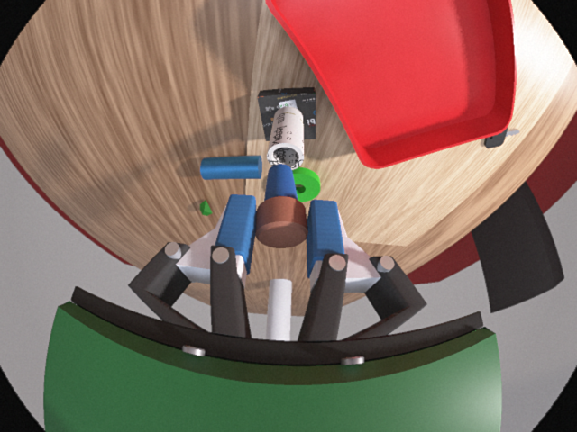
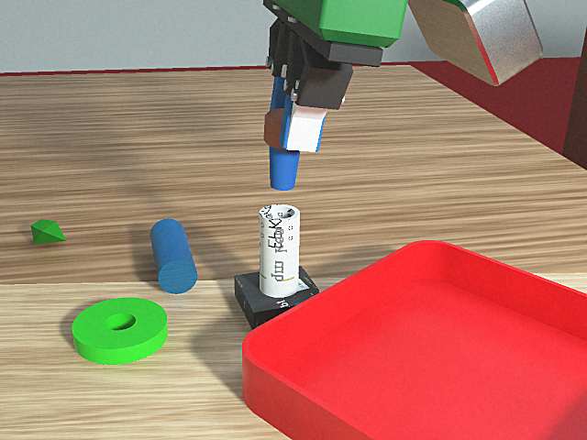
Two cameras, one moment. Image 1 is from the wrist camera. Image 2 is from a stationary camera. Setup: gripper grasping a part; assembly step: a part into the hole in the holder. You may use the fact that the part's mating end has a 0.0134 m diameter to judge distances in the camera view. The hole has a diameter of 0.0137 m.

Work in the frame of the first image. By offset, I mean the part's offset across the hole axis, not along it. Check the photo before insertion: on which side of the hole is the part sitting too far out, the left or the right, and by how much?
The left, 2 mm
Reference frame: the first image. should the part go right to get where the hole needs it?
yes
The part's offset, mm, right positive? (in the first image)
-2 mm
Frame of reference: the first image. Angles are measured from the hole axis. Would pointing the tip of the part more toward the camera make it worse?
No
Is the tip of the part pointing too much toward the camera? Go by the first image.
No
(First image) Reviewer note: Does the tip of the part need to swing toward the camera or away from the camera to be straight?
The tip needs to swing 2.3° toward the camera.
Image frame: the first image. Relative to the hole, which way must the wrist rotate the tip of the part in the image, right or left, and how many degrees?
Right, 4.7 degrees
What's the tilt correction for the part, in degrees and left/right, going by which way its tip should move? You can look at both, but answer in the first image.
4.7° right
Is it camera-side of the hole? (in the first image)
Yes.
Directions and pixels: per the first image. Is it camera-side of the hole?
Yes.
